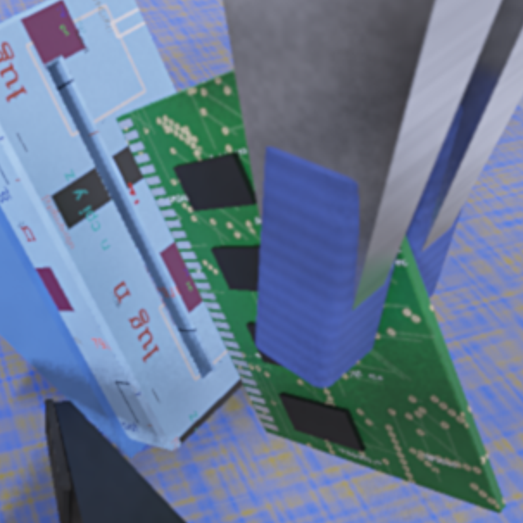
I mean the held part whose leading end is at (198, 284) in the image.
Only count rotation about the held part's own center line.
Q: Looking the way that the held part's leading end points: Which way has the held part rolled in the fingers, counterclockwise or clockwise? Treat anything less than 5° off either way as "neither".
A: neither
